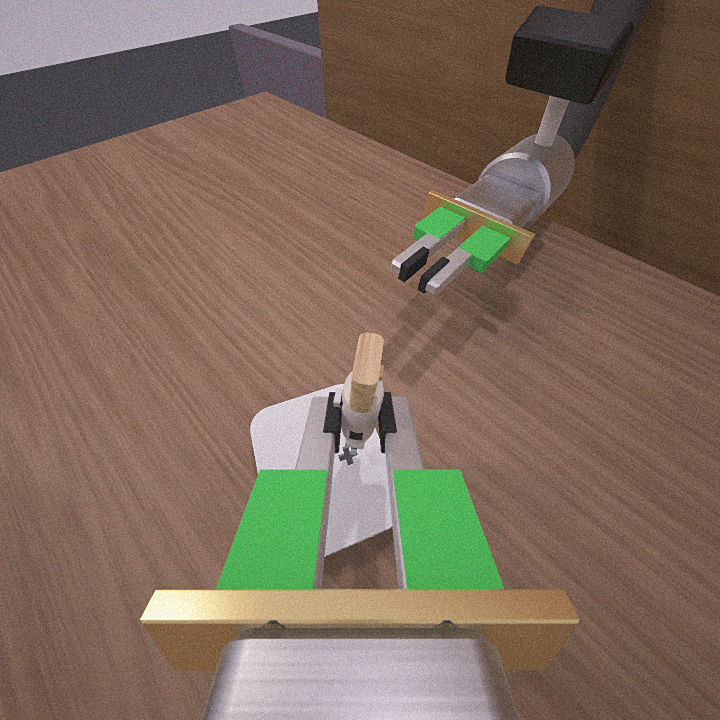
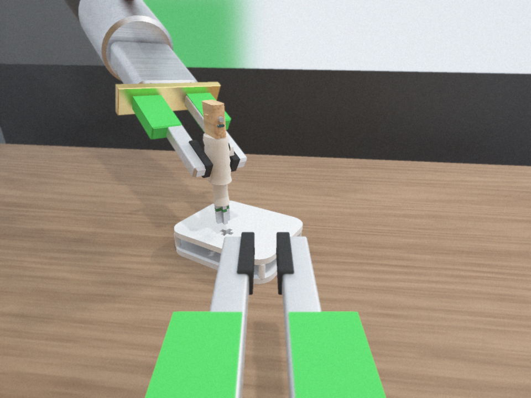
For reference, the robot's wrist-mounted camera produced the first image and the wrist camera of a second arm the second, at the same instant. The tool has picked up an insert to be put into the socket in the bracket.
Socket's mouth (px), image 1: [348, 455]
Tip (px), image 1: [354, 445]
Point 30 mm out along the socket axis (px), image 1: [346, 439]
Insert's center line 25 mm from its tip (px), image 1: [357, 430]
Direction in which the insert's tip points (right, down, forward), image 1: [-0.07, 0.56, 0.83]
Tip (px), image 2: [223, 221]
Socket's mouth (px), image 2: [226, 232]
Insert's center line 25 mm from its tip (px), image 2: [220, 192]
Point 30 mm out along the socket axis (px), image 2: [225, 198]
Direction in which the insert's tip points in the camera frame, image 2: [0.02, 0.89, 0.45]
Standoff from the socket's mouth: 12.0 mm
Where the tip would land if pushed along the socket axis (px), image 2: [223, 234]
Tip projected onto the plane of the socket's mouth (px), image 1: [354, 451]
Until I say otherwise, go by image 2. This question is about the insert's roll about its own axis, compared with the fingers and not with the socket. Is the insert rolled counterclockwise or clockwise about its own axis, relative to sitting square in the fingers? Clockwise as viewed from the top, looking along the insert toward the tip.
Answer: Clockwise
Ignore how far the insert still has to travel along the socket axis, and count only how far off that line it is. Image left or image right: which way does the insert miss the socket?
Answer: Image left
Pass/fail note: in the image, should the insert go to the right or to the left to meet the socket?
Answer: To the right
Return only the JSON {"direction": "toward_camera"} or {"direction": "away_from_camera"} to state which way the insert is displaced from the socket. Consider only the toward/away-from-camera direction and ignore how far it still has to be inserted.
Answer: {"direction": "toward_camera"}
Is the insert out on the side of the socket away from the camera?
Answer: No
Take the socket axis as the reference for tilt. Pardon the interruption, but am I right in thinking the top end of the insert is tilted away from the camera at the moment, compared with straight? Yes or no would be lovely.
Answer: No
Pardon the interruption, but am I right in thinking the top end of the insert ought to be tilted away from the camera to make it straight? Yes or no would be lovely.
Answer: Yes
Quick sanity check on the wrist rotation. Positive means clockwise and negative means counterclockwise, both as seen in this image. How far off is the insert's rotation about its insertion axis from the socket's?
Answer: 29°
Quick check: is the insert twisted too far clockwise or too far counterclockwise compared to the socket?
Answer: clockwise
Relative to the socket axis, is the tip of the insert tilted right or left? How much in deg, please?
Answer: 2° right
